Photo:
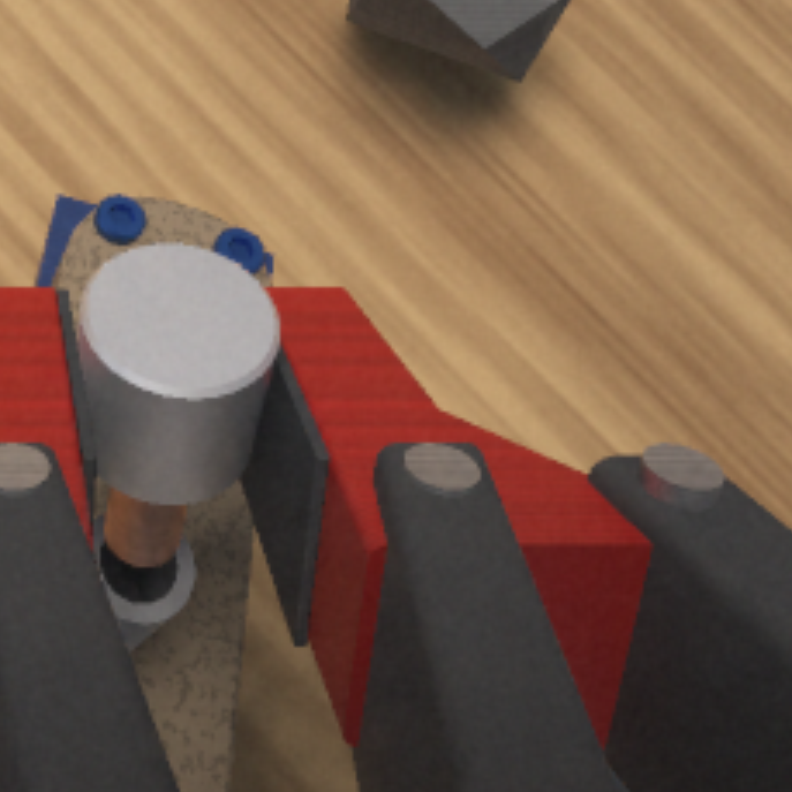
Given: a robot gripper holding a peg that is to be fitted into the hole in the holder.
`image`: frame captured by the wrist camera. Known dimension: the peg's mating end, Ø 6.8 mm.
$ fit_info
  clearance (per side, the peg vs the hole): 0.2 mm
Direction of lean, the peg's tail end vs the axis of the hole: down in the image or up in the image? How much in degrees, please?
up, 15°
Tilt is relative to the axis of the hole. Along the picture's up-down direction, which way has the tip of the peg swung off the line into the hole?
Downward
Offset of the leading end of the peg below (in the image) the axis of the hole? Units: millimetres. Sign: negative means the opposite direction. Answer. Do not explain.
-2
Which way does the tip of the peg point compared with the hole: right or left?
Right
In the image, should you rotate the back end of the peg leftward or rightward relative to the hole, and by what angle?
Rightward, 7°
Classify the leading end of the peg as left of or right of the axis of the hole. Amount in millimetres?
0 mm
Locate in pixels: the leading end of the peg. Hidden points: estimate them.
(141, 537)
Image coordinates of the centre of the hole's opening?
(138, 562)
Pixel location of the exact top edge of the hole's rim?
(135, 521)
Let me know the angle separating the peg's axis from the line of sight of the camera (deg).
32°
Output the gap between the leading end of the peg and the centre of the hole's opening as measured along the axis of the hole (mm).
2 mm
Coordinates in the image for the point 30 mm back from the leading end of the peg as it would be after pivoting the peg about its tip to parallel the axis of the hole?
(248, 418)
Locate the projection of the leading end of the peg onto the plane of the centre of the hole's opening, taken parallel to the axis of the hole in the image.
(135, 544)
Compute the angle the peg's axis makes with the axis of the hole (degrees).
17°
